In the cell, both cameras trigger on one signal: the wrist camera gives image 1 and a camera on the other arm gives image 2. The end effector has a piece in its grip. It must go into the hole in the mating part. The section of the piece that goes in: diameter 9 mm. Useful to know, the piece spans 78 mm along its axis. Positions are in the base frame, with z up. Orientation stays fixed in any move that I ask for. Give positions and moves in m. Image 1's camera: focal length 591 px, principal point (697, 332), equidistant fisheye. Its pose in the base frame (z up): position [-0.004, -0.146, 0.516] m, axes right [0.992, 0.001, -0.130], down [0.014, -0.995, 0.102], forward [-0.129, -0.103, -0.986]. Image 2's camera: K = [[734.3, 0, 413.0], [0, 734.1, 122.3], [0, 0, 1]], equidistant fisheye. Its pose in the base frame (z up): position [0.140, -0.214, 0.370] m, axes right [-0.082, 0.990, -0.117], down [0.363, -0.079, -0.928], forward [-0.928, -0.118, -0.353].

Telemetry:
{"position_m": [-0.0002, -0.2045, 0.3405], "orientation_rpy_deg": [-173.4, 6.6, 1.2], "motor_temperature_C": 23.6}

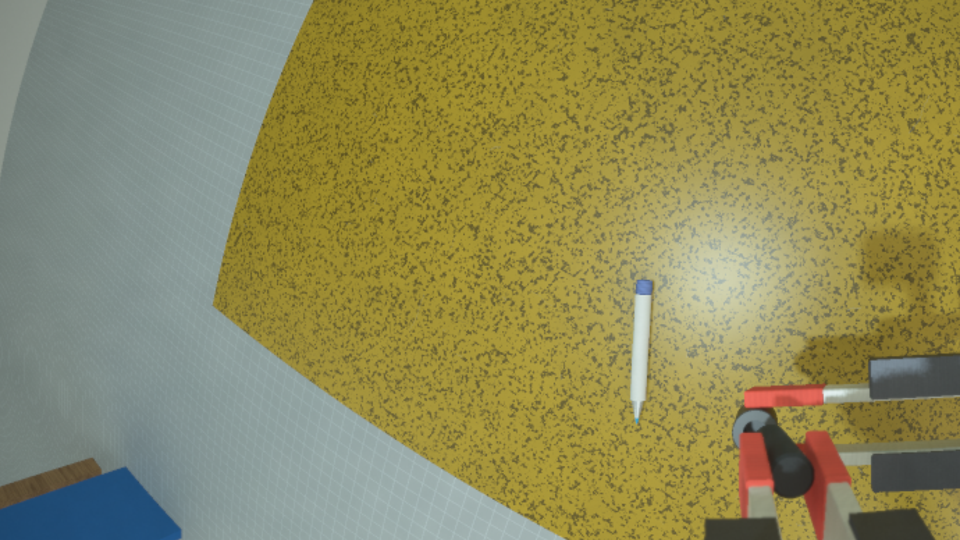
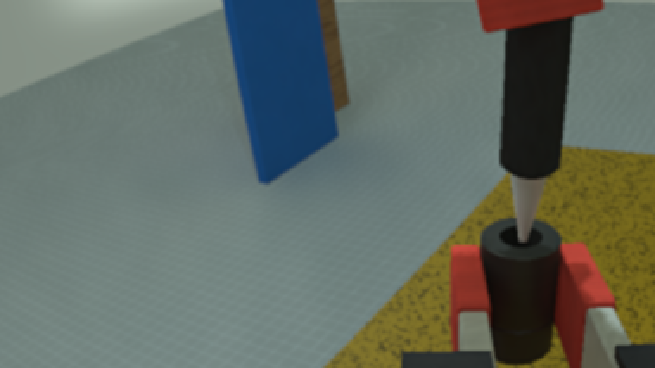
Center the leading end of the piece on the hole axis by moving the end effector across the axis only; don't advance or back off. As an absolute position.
[-0.0041, -0.2048, 0.3406]

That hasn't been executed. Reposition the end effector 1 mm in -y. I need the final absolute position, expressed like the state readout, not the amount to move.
[-0.0002, -0.2055, 0.3405]
